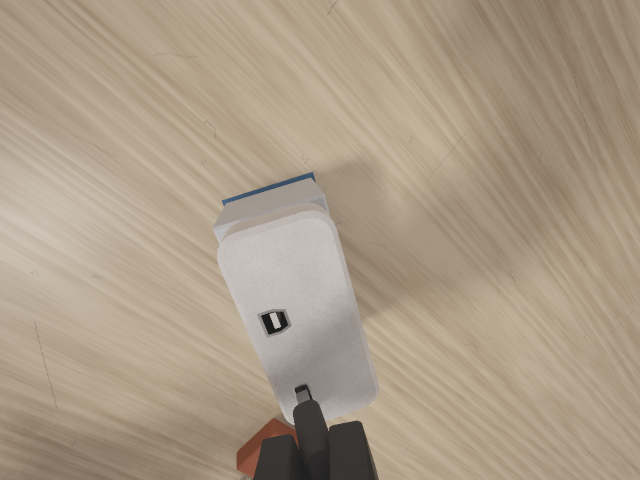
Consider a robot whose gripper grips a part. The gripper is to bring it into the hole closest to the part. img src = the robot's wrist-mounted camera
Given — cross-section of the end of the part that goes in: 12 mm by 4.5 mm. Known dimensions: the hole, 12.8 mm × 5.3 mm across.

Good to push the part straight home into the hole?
No. Tilt the part's rear end 4 degrees to the left and 19 degrees further from the camera, pivoting on its leading end. Then guide it straight in.
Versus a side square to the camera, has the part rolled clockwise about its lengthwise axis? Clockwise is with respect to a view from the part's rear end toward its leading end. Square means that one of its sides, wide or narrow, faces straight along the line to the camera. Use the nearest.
No
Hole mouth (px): [305, 398]
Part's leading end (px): [306, 405]
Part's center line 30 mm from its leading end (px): [320, 458]
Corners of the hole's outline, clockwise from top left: [293, 388], [306, 383], [315, 407], [303, 411]
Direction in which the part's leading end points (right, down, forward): [-0.18, 0.01, 0.98]
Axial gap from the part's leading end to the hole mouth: 3.6 mm
